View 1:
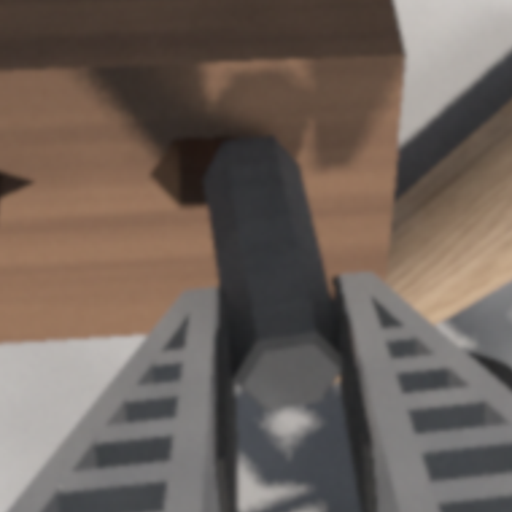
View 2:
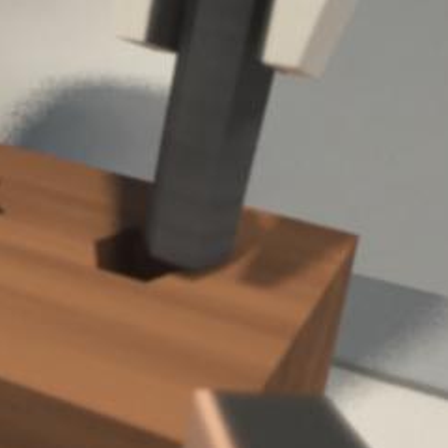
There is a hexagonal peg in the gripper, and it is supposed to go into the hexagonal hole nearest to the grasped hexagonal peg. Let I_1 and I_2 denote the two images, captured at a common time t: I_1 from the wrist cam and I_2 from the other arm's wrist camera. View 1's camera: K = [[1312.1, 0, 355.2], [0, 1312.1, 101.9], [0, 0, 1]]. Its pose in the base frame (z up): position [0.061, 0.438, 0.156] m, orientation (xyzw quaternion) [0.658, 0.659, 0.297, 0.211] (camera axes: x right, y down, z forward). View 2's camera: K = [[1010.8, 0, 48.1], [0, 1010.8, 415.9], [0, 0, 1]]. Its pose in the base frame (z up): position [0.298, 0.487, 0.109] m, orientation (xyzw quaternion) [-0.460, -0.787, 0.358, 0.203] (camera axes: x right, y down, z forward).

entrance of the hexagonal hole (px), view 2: (141, 252)
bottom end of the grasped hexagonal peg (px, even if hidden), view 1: (250, 167)
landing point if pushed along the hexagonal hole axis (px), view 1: (250, 162)
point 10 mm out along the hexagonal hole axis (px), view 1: (208, 229)
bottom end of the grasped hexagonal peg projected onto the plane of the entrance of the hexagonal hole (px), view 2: (184, 257)
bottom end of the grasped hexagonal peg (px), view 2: (185, 252)
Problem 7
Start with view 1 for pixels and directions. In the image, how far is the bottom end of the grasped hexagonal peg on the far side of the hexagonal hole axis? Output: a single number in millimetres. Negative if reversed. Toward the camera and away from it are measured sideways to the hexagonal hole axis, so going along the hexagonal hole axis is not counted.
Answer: -1.5
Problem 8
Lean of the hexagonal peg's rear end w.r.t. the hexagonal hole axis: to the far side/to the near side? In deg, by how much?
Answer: near side, 6.7°
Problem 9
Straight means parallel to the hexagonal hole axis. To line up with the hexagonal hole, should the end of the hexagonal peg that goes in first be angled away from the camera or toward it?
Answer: toward
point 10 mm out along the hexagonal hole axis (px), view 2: (144, 188)
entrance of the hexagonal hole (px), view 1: (206, 173)
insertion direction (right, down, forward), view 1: [-0.11, -0.67, 0.73]
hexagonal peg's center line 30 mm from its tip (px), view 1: (282, 328)
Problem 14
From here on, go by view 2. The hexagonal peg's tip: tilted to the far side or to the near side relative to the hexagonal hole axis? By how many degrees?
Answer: near side, 4.9°
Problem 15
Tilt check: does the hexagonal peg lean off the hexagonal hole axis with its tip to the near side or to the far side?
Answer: near side
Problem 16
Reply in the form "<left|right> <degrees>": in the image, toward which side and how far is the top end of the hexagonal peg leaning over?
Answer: right 6.1
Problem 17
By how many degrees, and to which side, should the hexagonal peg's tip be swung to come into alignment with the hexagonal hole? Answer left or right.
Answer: 6.1 degrees, right
